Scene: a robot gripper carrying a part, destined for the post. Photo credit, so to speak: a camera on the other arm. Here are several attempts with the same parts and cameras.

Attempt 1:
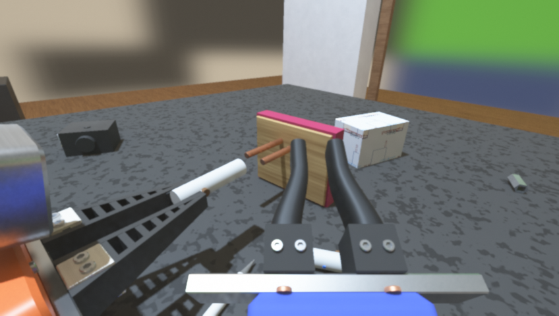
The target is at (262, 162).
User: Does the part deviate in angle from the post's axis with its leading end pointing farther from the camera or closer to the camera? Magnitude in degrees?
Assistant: Closer, 1 deg

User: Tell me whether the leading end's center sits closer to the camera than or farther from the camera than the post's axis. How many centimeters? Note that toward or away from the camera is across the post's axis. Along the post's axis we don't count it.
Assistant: Closer, 0.25 cm
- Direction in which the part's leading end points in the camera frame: [0.63, -0.36, 0.69]

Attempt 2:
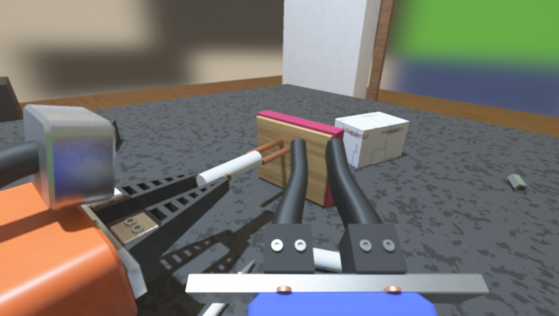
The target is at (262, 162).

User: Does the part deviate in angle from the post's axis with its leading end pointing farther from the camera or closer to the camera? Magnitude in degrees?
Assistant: 0 deg

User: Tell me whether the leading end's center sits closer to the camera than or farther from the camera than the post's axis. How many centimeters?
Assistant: Farther, 0.35 cm
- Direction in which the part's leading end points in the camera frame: [0.64, -0.32, 0.70]

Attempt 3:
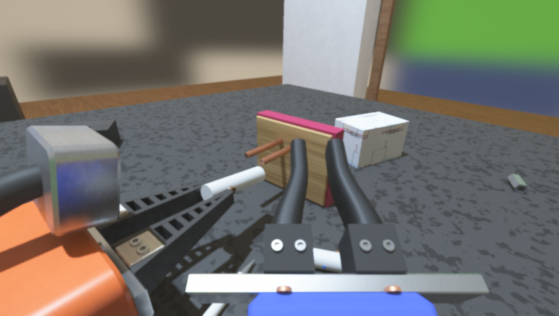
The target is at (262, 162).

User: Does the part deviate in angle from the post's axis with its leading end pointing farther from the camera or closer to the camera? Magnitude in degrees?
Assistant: Farther, 6 deg

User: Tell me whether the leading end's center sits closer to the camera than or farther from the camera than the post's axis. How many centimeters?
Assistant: Farther, 0.71 cm
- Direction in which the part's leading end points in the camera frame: [0.60, -0.20, 0.77]

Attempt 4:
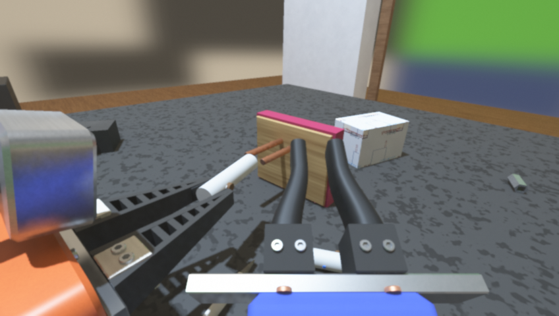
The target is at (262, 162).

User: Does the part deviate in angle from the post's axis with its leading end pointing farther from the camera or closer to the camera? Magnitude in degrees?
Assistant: Farther, 12 deg

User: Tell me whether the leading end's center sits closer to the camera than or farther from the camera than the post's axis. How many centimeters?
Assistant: Closer, 0.40 cm
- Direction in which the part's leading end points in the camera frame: [0.43, -0.39, 0.82]

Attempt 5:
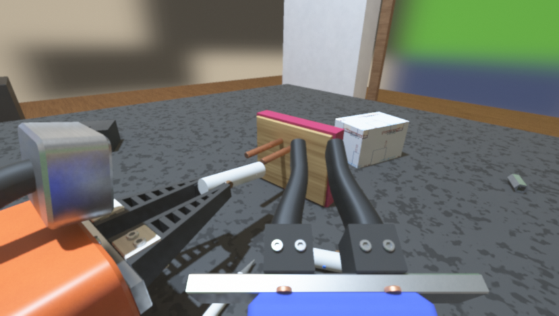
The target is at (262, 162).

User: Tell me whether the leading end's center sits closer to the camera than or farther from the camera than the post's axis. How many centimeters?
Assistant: Farther, 0.36 cm
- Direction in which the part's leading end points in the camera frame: [0.67, -0.20, 0.72]

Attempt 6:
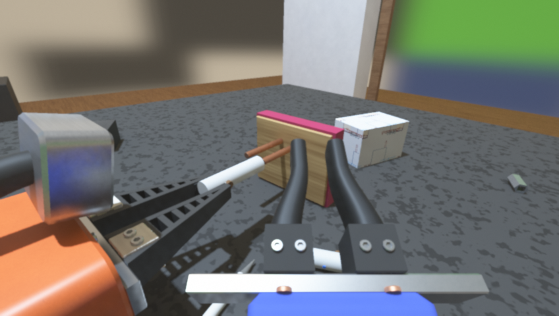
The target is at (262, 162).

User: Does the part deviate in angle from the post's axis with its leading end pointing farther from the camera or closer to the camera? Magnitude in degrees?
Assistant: 0 deg

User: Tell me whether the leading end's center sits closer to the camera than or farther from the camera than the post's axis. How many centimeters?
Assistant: 0.00 cm
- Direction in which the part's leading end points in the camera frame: [0.64, -0.32, 0.70]

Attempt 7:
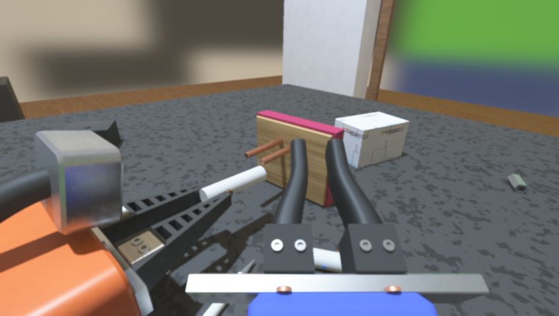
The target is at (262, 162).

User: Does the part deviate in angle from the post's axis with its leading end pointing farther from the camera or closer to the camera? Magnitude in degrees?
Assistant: Closer, 4 deg

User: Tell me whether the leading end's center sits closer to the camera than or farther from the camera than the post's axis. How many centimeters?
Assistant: Farther, 0.66 cm
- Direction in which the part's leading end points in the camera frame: [0.71, -0.28, 0.65]
